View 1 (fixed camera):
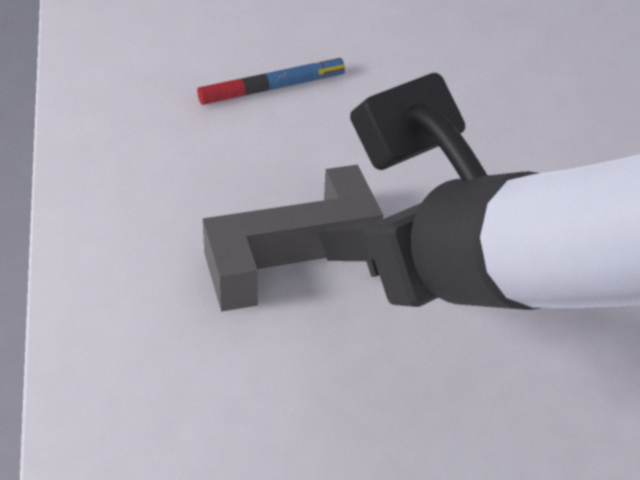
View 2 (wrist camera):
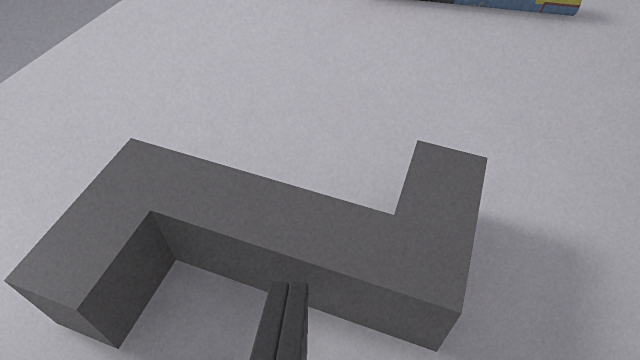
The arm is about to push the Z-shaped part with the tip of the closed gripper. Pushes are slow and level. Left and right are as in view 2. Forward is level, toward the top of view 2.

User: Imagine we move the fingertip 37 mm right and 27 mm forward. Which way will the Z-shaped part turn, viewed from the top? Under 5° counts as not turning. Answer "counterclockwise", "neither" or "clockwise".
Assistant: counterclockwise
